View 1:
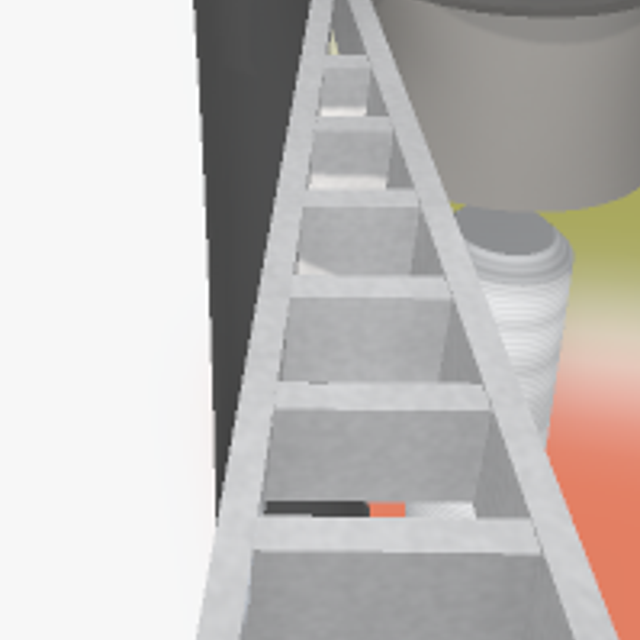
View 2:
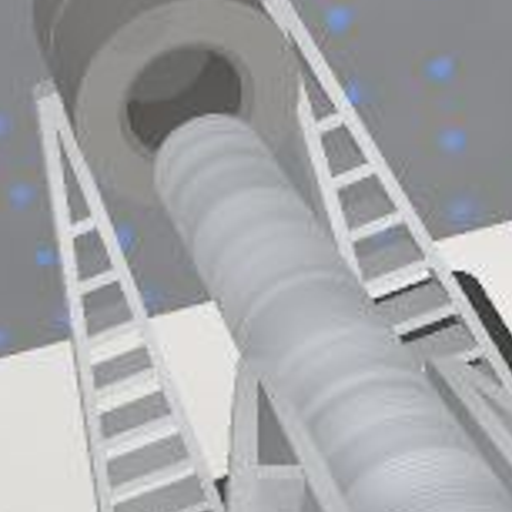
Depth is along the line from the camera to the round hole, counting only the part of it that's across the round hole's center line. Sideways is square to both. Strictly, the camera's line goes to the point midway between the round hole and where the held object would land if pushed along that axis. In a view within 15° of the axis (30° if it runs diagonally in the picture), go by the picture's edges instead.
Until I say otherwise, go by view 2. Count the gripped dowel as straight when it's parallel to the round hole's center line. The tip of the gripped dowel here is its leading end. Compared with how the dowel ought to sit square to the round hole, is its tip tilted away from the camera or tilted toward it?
Away from the camera

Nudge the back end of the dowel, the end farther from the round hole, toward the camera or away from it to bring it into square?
Away from it

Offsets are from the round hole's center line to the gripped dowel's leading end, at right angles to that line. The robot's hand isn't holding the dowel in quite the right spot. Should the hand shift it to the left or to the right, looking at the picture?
It should shift it to the right.

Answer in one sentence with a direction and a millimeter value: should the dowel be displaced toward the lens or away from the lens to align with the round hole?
It should be displaced 2.3 mm toward the lens.
